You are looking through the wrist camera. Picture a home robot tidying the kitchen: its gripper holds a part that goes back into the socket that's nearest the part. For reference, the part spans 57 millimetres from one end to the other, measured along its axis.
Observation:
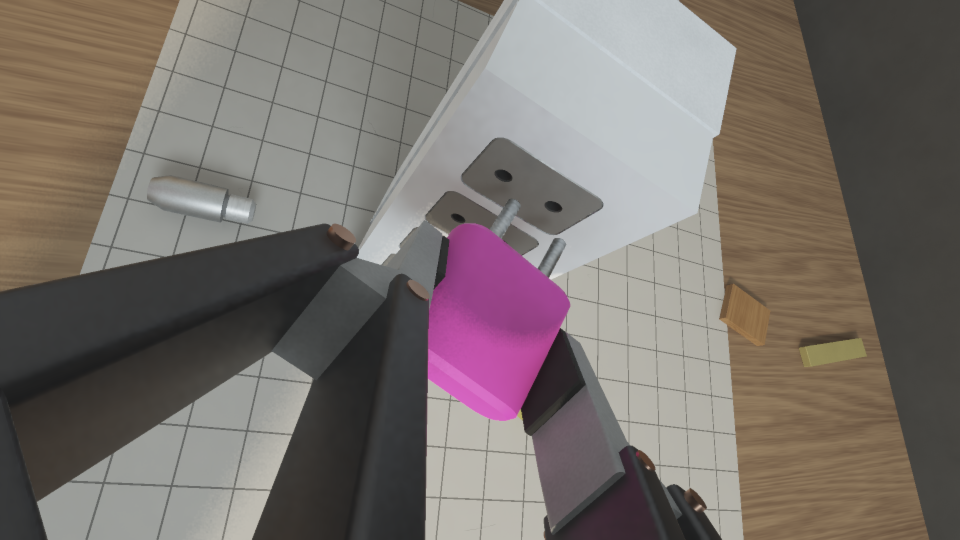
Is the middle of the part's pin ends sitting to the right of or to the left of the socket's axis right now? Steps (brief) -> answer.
Tip at (538, 222), socket at (528, 191)
Gap along the axis ≈ 8.5 mm
Pushed straight in, it lands at (546, 200)
Its miss has a component of 19.3 px to the right
Scale that way ≈ 3.2 px/mm
Offset = 19.3 / 3.2 = 6.0 mm
Answer: Right
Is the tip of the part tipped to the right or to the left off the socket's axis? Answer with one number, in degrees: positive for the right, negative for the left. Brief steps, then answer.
Tip at (538, 222)
50 mm back along its center line: (458, 360)
If it were straight, that would be at (482, 373)
The difference has a component of 27.0 px to the left
At about 3.79 px/mm, that's 27.0 / 3.79 = 7.1 mm
Its tail end leans asin(7.1 / 50) = 8° that way, so its tip points to the right
Answer: 8
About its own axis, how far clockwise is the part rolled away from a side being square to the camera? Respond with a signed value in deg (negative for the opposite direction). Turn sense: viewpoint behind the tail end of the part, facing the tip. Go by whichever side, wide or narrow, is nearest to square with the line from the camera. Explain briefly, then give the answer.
Across its tip, its midline runs from (509, 198) to (565, 245)
Square to the camera, that would run from (505, 203) to (571, 241)
So it's rolled about 19° clockwise
Answer: 19
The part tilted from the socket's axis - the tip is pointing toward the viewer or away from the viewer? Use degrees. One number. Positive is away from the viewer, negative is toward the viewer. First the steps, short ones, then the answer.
If it were straight, the part would be seen about 58° from end-on
It's seen about 56° from end-on
Its tail end leans 58 - 56 = 2° toward the viewer, so its tip points away from the viewer
Answer: 2
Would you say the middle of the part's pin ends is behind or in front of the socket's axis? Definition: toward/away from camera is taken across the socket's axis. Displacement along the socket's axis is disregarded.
Behind
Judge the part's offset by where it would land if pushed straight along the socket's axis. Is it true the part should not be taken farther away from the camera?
Yes
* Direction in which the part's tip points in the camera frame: [0.47, -0.77, 0.43]
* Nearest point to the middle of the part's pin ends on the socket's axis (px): (520, 213)
